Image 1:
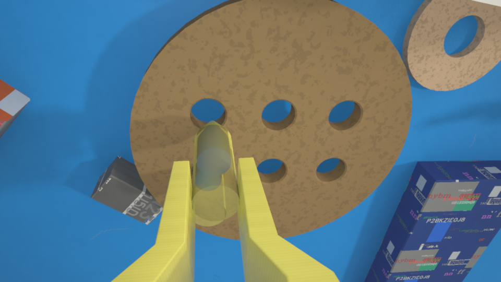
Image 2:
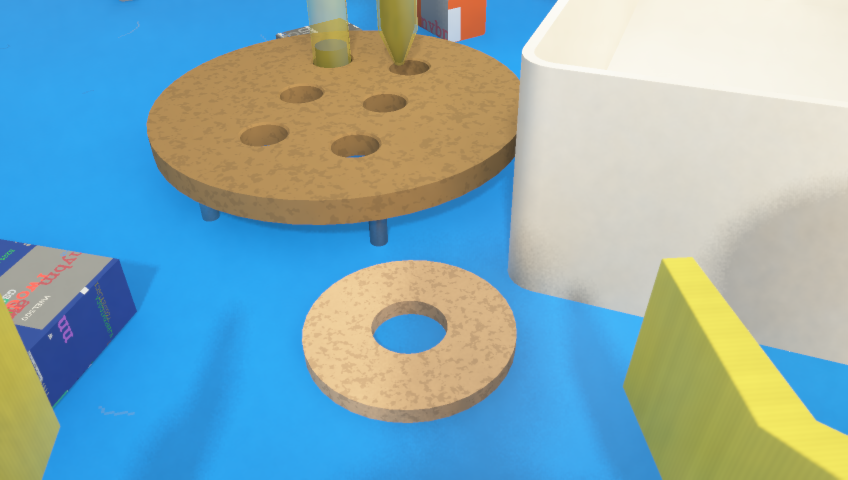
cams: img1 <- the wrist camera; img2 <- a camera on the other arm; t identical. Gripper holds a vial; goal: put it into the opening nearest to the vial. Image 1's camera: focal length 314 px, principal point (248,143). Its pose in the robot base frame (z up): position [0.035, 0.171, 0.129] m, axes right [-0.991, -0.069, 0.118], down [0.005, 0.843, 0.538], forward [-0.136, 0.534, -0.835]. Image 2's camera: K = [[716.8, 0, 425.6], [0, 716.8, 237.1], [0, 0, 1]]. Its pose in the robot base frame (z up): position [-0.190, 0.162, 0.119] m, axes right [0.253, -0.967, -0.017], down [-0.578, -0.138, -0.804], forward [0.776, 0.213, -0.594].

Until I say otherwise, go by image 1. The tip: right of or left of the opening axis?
right

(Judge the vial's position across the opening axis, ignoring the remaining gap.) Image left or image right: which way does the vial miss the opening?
Image right

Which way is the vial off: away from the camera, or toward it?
away

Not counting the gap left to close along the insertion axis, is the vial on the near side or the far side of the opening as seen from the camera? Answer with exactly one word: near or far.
far
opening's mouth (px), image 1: (207,115)
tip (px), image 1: (212,124)
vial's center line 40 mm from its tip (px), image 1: (215,193)
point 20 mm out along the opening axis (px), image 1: (208,143)
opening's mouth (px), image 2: (409,66)
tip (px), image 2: (399,63)
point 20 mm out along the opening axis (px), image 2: (407,8)
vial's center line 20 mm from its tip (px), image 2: (396,5)
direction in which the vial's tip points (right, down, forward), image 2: [0.02, 0.80, 0.59]
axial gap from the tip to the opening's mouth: 1.5 mm
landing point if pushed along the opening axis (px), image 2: (399,67)
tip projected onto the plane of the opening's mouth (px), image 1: (212,122)
